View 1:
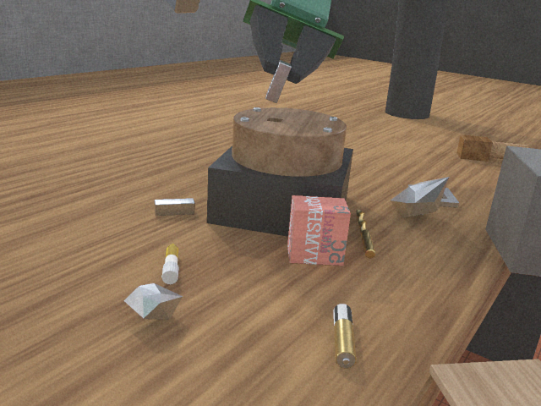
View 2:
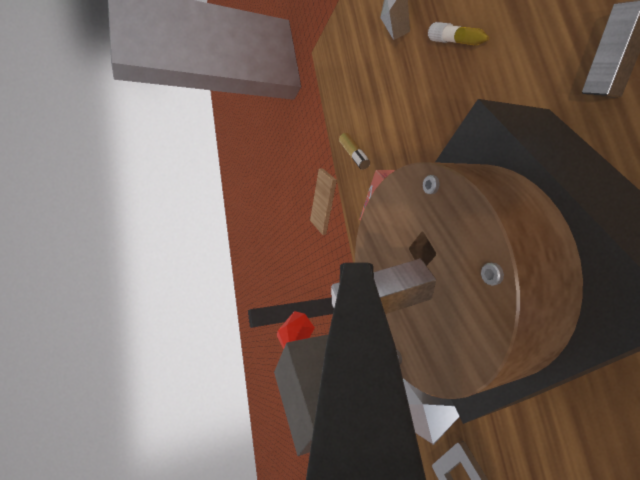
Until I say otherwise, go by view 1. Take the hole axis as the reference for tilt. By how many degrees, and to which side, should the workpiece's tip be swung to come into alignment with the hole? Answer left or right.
18 degrees, right
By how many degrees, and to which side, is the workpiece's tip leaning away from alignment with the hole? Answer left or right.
18 degrees, left
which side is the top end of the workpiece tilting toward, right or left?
right
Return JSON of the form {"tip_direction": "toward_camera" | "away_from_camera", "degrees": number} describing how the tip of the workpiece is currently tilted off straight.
{"tip_direction": "away_from_camera", "degrees": 3}
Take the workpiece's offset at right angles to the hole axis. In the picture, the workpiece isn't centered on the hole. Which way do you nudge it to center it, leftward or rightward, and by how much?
Rightward, 4.4 mm
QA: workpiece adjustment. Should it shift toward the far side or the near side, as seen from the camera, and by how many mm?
Near side, 17.3 mm
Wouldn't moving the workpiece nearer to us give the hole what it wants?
Yes
